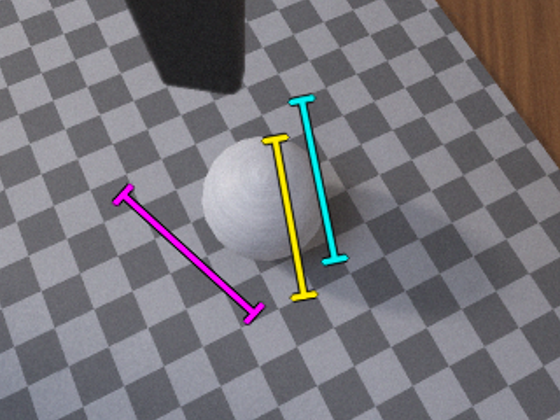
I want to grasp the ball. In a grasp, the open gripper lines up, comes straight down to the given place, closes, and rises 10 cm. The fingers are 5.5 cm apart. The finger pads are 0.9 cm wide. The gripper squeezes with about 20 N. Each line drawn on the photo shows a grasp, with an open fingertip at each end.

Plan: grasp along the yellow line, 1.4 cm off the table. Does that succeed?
Yes.
